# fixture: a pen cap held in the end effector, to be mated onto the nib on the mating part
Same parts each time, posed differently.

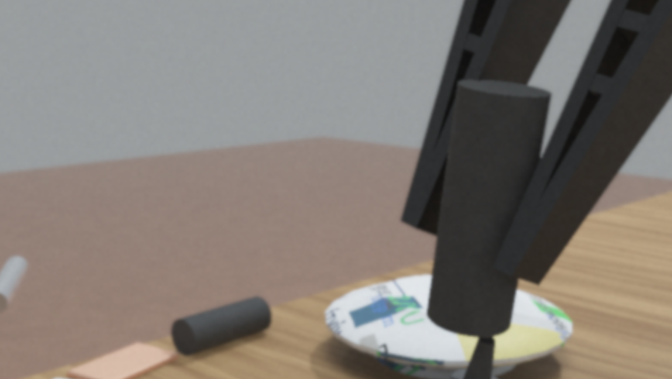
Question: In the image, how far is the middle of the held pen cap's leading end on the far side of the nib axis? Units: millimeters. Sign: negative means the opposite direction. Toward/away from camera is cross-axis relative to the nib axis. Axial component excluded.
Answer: +3
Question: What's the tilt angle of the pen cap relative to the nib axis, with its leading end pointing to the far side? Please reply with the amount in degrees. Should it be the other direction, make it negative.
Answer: -6
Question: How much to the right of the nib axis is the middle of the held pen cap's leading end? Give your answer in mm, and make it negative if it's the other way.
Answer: -3

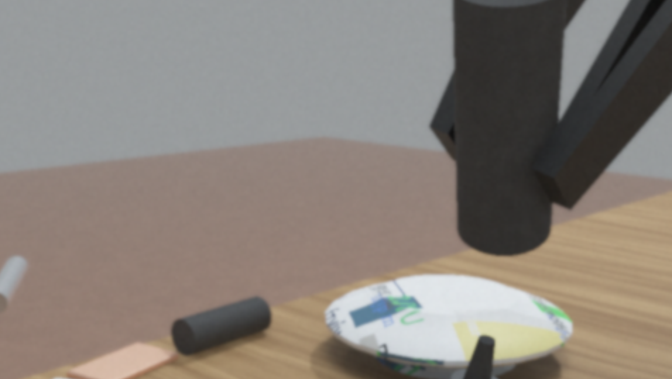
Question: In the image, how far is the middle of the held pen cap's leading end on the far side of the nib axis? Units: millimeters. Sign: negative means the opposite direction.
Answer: -1
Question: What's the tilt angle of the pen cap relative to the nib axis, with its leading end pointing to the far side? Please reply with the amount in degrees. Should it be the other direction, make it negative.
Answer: +15
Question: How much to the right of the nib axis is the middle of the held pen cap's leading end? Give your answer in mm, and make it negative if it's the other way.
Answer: -1

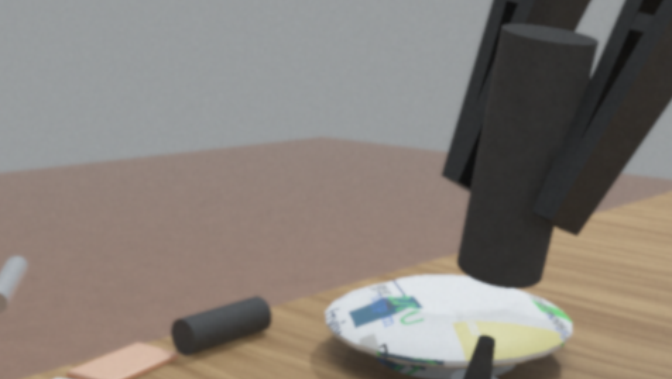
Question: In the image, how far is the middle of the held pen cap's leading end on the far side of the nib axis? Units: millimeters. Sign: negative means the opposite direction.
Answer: +6
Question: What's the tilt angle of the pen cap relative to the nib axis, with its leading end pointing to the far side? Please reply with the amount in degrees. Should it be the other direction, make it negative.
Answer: -3

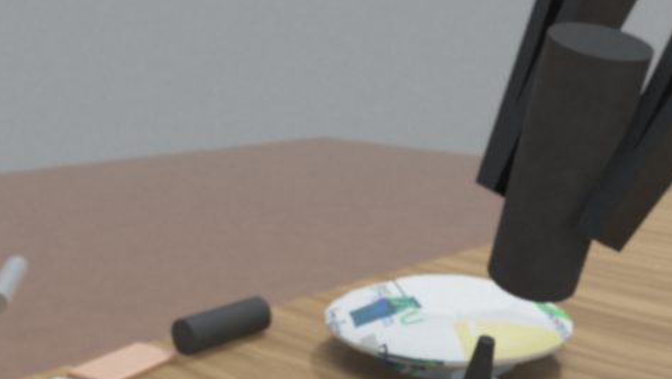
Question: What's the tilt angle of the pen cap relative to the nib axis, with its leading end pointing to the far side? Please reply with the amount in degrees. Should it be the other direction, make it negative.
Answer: +6
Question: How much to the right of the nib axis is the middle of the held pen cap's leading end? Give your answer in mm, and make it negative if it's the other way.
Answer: +4

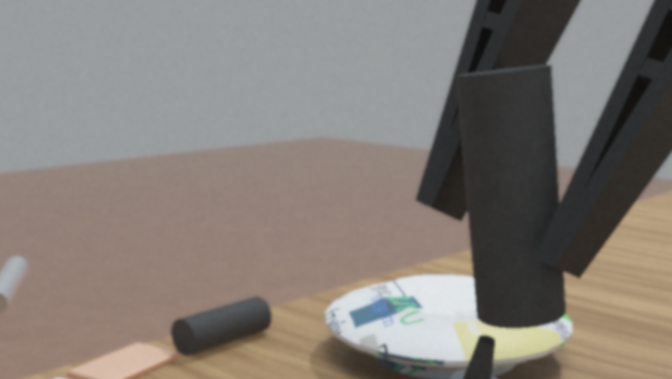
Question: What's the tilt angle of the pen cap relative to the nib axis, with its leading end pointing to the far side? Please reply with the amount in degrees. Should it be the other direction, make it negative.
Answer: -10
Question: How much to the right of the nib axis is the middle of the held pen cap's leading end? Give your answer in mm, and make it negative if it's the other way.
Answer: +4

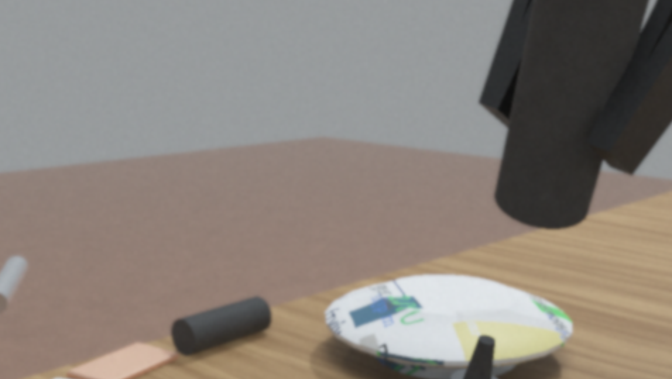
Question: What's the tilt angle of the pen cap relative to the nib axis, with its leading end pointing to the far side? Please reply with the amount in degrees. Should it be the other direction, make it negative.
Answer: +10
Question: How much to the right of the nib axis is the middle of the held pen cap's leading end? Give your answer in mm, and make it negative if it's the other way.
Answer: +3

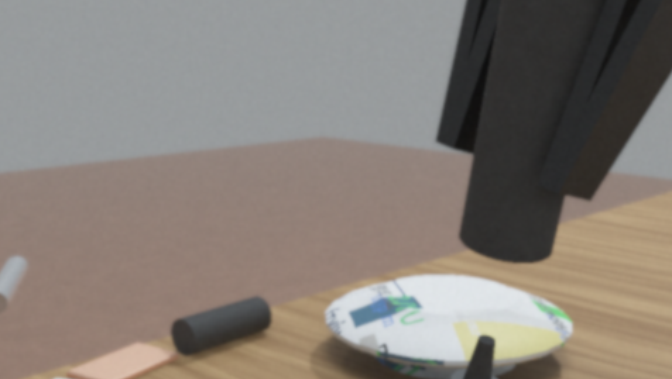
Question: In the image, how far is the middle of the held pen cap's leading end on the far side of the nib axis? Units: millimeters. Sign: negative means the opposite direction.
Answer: -3
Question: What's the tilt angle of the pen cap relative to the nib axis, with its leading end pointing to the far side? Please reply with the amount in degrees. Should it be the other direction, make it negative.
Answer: -3
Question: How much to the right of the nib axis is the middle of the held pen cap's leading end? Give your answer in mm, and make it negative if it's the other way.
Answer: -1

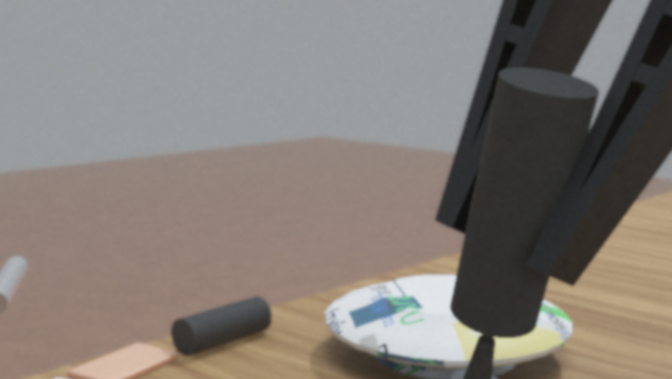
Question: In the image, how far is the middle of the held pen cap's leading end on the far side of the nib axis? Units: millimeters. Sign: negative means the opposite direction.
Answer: 0
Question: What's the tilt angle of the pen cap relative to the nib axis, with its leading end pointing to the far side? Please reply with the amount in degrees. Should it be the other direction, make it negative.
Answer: 0
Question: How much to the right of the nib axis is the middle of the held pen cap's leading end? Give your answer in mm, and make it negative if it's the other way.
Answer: 0
